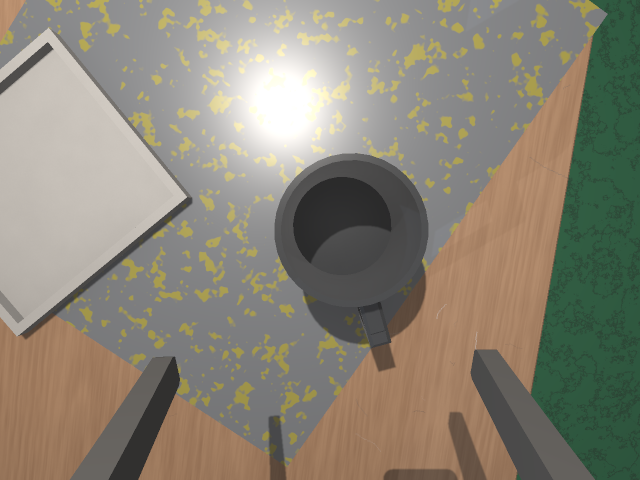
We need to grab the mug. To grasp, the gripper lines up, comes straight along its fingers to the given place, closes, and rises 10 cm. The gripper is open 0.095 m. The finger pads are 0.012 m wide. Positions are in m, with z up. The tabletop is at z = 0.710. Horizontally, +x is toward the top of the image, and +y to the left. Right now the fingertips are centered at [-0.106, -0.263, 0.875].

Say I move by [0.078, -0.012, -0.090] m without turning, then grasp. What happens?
It slips out as the fingers close.

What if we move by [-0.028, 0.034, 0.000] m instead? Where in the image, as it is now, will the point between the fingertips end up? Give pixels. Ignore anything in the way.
[221, 447]

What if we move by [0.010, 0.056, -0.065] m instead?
[209, 293]

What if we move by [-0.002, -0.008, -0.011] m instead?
[345, 357]

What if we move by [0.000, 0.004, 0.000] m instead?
[311, 364]
